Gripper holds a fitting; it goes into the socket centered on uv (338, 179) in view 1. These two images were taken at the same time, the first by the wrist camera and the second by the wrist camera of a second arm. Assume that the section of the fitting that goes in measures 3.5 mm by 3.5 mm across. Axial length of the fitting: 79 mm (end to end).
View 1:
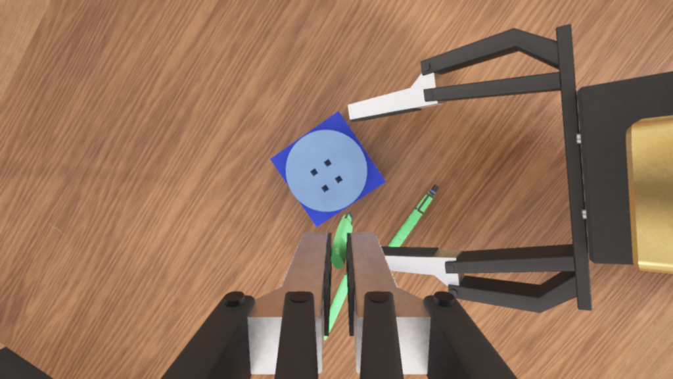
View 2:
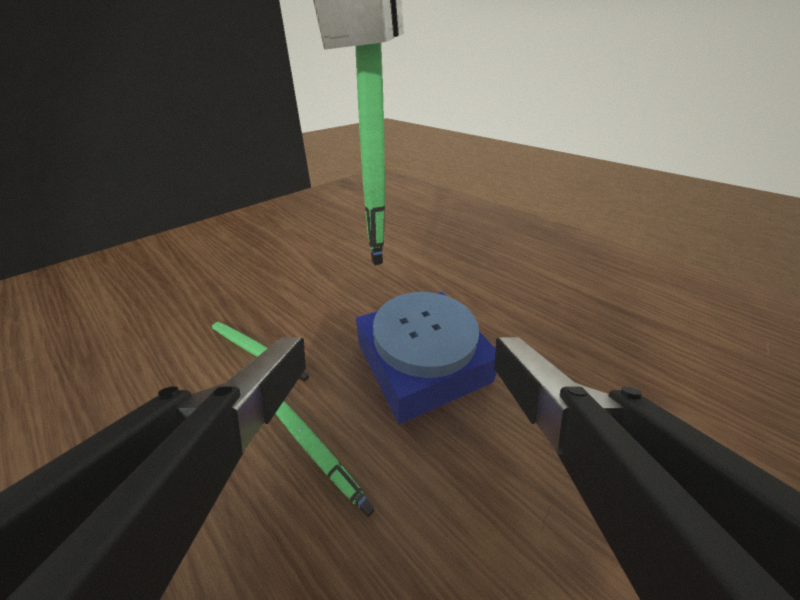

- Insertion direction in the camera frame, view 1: [0.07, -0.12, 0.99]
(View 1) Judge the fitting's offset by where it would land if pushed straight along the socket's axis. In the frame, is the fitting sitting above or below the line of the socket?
Below
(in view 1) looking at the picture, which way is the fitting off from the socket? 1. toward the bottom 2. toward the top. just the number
1
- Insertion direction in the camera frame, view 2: [-0.01, 0.77, 0.64]
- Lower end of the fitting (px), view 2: (377, 262)
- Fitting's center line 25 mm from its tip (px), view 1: (346, 225)
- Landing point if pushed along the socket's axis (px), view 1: (351, 202)
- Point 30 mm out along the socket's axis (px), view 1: (335, 184)
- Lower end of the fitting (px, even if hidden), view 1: (348, 215)
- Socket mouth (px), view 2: (413, 334)
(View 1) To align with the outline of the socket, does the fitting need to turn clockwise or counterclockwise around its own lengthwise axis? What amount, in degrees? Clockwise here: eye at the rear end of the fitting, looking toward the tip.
Unclear from this view: probably between 30° clockwise and 15° counterclockwise. I'd look again from closer, or from another side.
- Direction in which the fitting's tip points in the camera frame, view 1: [0.08, -0.12, 0.99]
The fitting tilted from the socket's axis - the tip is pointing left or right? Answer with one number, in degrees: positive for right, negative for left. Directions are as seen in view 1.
0
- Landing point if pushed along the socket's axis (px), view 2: (380, 344)
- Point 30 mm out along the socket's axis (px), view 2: (416, 287)
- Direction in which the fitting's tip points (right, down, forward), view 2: [-0.01, 0.77, 0.64]
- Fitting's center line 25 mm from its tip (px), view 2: (374, 200)
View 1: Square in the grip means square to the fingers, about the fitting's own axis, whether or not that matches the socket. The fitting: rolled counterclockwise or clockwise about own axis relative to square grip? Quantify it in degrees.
Hard to tell from this view: probably between 9° counterclockwise and 54° counterclockwise. I'd look again from closer, or from another side.
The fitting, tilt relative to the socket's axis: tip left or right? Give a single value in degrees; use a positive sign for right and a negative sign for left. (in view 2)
0
